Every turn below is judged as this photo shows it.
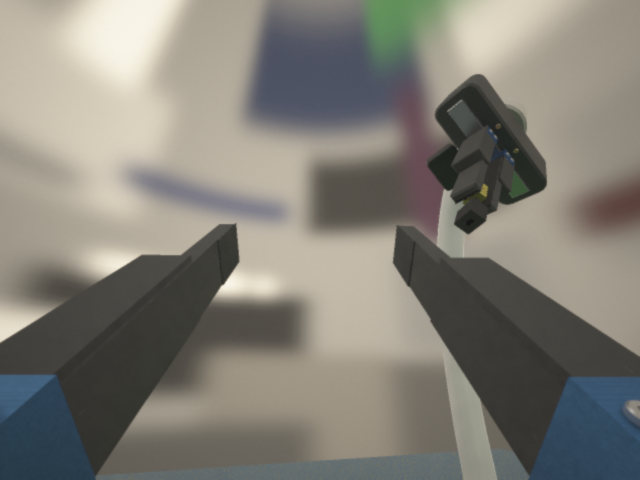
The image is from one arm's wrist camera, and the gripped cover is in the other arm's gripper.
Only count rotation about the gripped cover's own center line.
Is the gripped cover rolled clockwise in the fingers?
no
